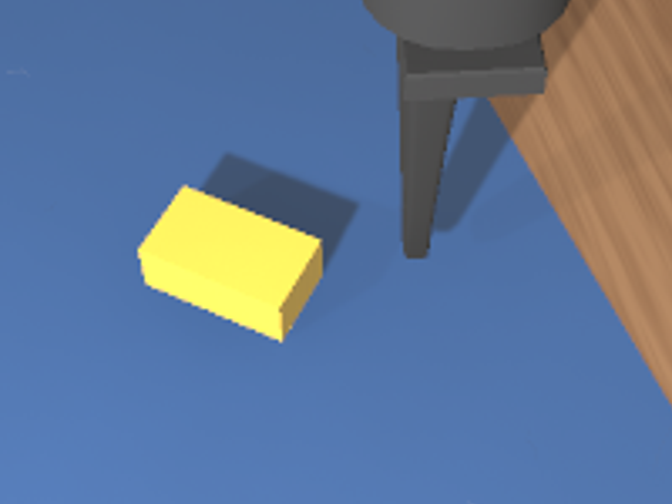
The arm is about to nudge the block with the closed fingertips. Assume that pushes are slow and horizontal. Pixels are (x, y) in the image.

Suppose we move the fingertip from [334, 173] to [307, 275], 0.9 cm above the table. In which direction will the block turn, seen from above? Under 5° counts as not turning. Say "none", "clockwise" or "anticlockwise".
clockwise
